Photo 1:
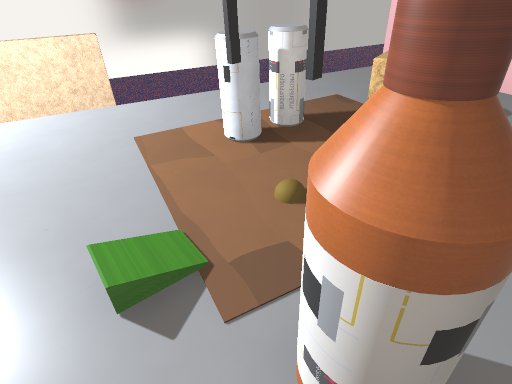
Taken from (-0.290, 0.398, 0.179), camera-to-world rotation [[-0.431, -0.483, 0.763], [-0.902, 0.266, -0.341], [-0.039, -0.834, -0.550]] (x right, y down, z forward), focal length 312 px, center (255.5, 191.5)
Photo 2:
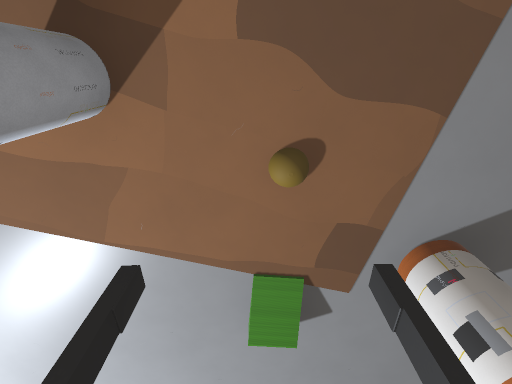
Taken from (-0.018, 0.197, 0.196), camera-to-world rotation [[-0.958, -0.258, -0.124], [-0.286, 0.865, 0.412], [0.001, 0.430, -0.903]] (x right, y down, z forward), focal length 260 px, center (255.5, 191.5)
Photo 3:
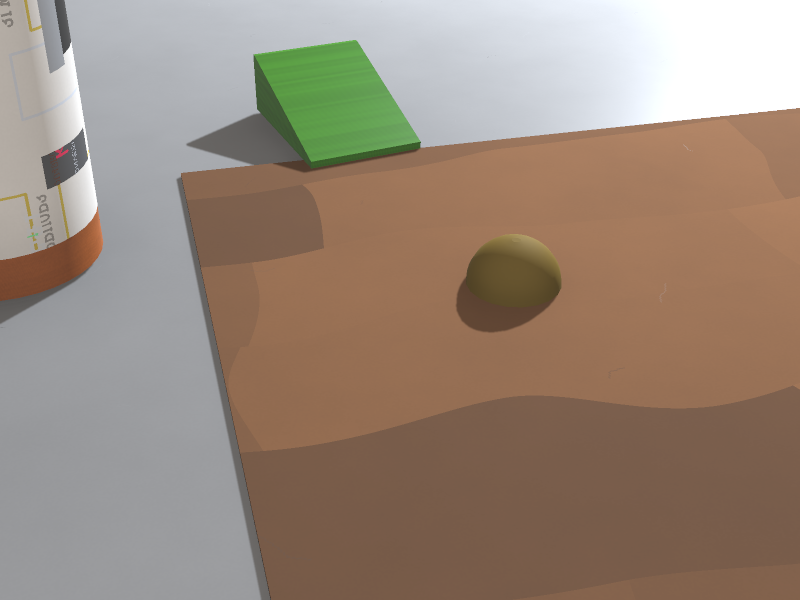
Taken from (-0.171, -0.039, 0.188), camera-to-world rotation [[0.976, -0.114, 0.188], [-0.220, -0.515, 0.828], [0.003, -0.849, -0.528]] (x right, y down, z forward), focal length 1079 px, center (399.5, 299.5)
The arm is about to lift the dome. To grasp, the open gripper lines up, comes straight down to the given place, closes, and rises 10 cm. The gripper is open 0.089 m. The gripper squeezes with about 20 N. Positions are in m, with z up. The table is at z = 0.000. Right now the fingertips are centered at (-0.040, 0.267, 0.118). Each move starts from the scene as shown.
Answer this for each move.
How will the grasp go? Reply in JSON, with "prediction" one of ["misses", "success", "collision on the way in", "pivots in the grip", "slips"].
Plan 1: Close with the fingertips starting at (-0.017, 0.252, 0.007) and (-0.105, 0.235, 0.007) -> {"prediction": "slips"}
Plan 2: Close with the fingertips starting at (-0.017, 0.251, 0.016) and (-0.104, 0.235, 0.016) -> {"prediction": "misses"}
